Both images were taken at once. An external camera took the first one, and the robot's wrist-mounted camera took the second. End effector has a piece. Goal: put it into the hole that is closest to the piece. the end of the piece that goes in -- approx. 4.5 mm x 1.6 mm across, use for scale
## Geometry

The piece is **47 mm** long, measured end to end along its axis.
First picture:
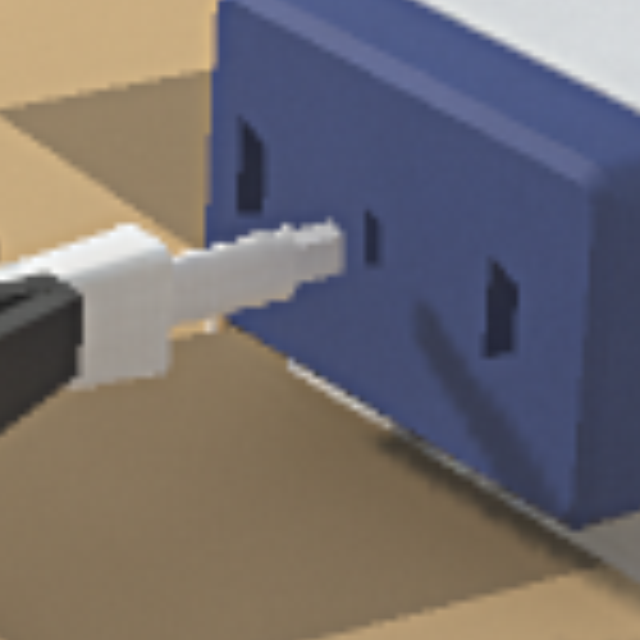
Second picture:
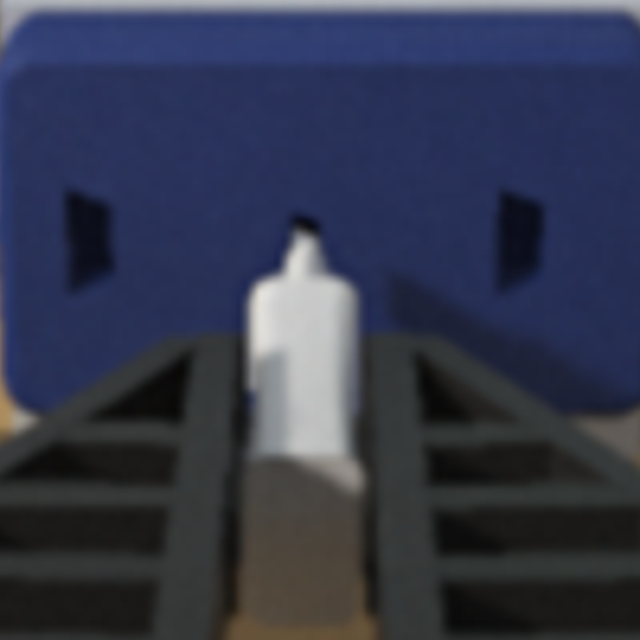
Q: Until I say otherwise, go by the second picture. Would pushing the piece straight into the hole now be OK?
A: Yes. It's lined up and straight, so guide it straight in.
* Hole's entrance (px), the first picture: [372, 241]
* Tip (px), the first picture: [336, 250]
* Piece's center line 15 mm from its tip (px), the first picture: [184, 289]
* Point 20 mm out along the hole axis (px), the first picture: [171, 293]
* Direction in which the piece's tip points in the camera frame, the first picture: [0.80, -0.16, 0.57]
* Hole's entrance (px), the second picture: [305, 243]
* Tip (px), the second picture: [306, 259]
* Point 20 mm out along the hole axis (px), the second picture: [303, 343]
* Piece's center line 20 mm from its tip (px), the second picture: [305, 362]
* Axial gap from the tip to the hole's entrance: 3.8 mm
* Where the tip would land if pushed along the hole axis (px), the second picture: [306, 241]
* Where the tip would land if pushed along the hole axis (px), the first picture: [373, 240]
